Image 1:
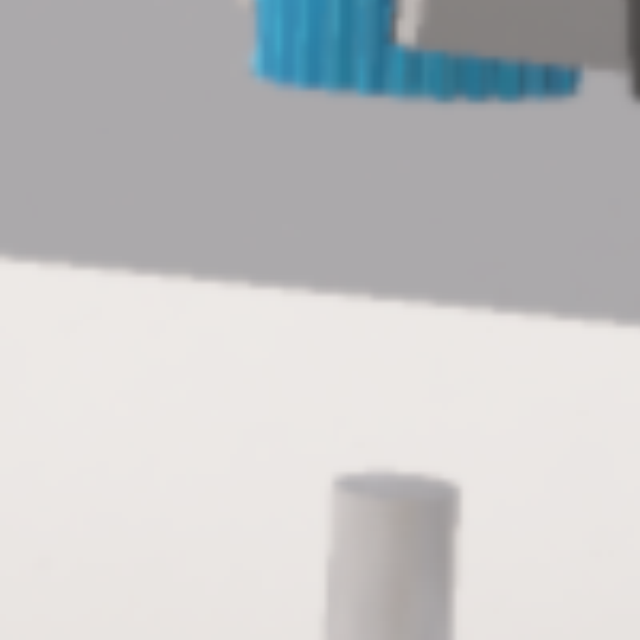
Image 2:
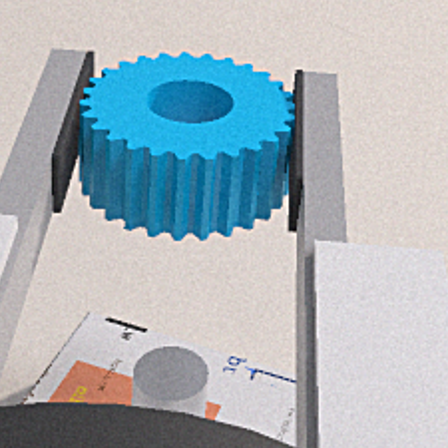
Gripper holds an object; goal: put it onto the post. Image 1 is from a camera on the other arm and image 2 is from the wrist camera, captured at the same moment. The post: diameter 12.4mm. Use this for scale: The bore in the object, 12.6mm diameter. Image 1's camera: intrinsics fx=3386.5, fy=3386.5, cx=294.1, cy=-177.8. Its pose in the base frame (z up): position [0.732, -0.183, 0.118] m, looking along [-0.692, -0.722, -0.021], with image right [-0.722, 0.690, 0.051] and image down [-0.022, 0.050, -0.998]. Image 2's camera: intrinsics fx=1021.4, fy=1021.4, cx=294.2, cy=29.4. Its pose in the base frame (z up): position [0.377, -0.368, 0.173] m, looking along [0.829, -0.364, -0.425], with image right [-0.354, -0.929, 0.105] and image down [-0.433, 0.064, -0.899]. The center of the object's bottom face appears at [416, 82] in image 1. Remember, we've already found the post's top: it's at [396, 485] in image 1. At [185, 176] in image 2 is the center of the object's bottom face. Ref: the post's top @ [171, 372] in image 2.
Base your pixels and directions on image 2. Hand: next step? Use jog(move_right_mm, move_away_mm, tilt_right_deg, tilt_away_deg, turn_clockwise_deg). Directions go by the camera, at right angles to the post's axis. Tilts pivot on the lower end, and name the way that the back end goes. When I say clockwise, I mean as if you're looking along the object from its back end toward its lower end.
jog(-0.1, 0.0, 0, 0, 0)
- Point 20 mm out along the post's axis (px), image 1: [407, 277]
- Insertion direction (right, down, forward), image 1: [-0.05, 1.00, 0.02]
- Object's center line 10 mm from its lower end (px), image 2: [188, 118]
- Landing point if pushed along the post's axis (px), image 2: [171, 372]
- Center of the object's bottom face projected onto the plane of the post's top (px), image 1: [395, 485]
